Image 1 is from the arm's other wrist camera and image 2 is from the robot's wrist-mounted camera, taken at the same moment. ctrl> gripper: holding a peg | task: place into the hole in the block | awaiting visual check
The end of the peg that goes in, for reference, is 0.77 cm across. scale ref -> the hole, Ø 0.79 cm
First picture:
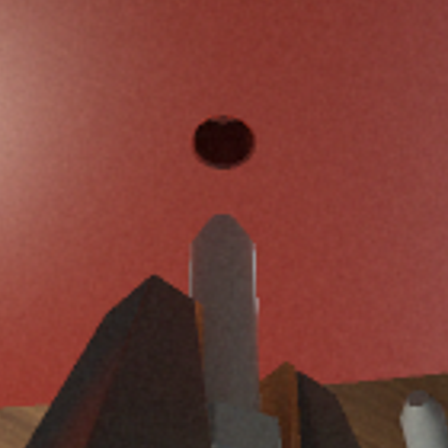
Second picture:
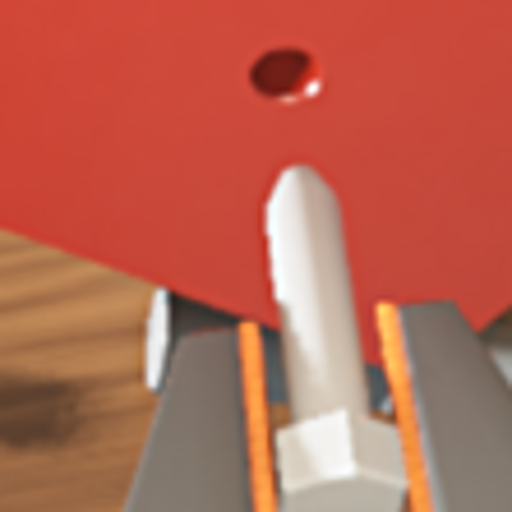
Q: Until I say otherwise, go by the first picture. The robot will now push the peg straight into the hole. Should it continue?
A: Yes. It's lined up and straight, so guide it straight in.
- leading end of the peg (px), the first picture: (222,226)
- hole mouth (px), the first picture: (222,142)
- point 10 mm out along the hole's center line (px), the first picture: (222,188)
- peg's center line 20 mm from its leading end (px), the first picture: (222,341)
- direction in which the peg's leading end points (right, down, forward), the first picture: [0.00, -0.53, 0.85]
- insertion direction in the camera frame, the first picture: [0.00, -0.53, 0.85]
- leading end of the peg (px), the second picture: (300,178)
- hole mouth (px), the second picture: (285,75)
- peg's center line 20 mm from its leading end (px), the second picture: (318,321)
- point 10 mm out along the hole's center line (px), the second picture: (293,131)
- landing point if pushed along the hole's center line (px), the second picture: (286,75)
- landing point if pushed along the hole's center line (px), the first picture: (222,142)
